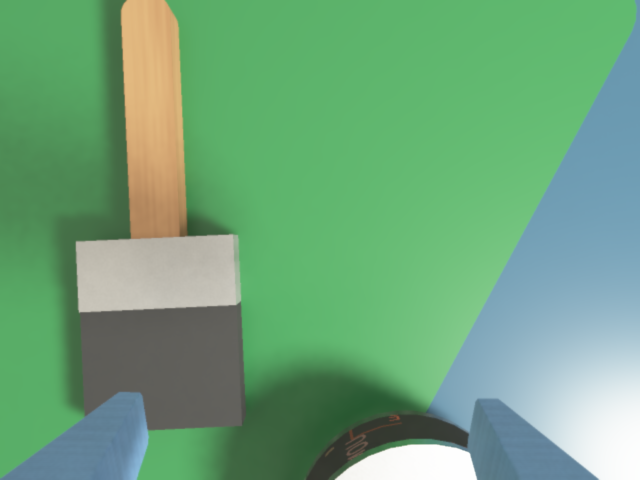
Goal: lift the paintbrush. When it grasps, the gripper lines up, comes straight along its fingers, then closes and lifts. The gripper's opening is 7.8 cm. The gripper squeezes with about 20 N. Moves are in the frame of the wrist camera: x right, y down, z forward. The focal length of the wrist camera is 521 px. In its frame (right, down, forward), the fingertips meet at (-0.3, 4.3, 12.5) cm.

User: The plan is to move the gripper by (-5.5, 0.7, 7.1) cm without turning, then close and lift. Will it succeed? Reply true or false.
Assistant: true

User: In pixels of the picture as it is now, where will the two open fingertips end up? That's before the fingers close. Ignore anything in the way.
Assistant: (60, 370) and (269, 374)

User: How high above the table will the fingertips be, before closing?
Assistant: 1.0 cm
